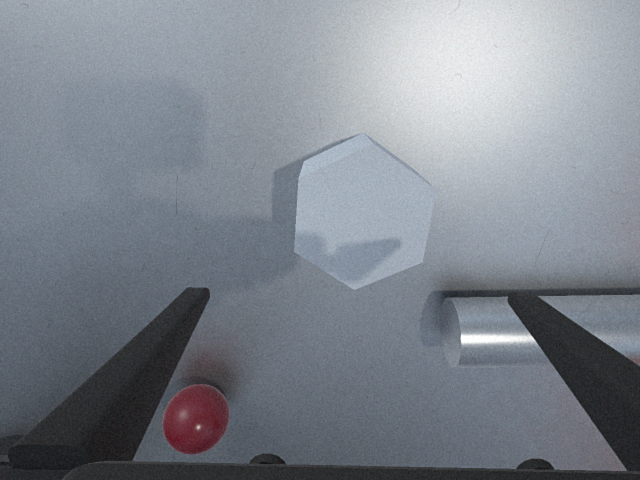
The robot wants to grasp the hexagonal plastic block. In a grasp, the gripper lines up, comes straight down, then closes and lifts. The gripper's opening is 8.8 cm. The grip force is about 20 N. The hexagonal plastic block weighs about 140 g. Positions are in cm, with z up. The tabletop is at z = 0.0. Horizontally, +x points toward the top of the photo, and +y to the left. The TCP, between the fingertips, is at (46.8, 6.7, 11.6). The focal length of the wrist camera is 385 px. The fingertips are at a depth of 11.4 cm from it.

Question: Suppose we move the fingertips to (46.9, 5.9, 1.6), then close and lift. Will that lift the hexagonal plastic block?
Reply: Yes

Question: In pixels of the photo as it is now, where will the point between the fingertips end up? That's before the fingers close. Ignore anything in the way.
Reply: (358, 202)

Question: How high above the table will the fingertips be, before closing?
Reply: 1.6 cm
